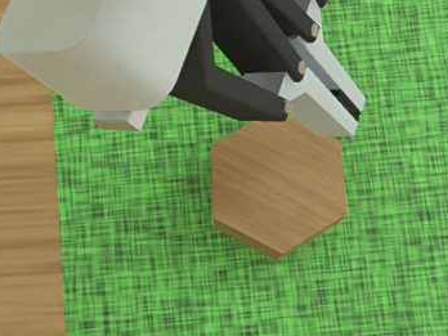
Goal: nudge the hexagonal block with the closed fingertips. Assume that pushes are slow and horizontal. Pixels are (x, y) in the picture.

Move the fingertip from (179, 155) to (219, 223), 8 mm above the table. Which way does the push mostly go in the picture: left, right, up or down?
down

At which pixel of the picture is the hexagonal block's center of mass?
(275, 185)

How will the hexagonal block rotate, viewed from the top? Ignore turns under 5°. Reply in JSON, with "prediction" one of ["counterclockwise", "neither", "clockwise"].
{"prediction": "counterclockwise"}
